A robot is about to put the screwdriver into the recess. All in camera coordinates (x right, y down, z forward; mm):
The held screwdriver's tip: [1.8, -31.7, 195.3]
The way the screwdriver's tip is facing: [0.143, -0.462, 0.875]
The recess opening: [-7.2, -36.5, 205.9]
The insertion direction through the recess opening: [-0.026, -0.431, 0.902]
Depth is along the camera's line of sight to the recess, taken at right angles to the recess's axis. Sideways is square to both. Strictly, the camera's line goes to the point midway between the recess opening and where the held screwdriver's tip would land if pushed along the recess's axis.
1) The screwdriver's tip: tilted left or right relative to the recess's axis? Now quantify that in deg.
Right, 10°
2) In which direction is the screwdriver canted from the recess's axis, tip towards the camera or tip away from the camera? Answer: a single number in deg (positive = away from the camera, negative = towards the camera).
-2
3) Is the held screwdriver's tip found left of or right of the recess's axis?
Right
